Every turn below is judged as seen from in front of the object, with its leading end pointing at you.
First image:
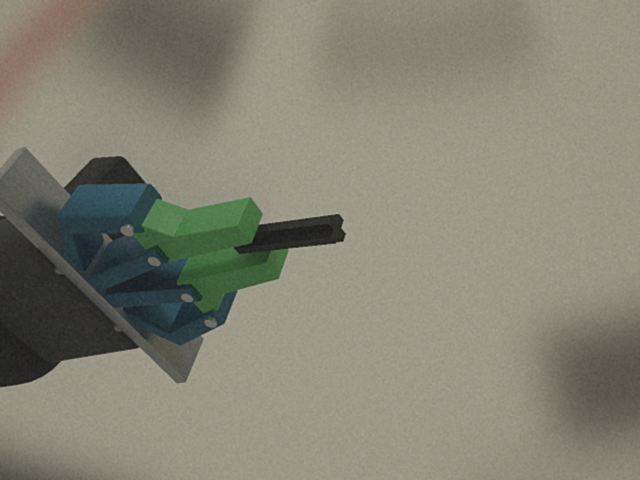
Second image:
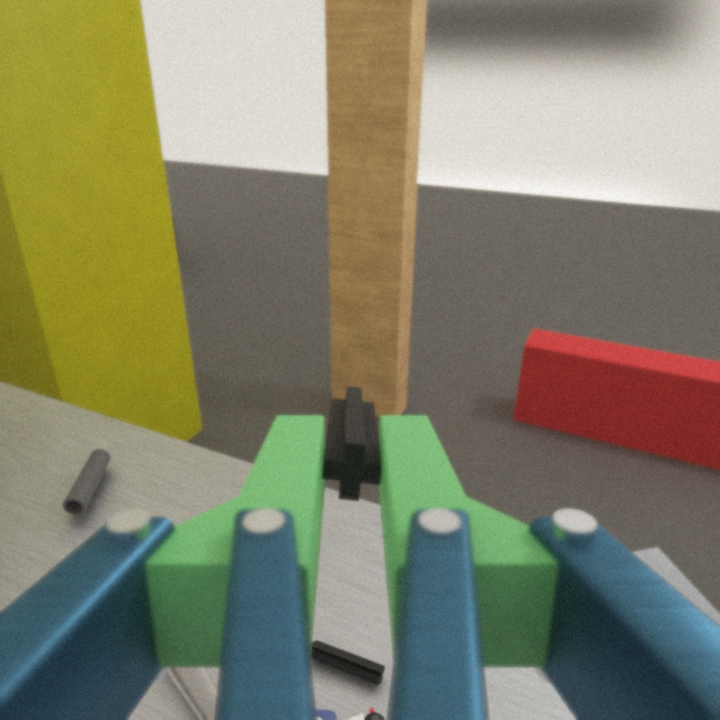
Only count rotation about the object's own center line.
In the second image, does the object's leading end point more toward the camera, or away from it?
Away
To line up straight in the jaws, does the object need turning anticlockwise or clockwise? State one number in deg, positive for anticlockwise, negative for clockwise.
-6.3
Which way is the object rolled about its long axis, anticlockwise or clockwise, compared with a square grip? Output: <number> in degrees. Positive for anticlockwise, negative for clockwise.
6.3
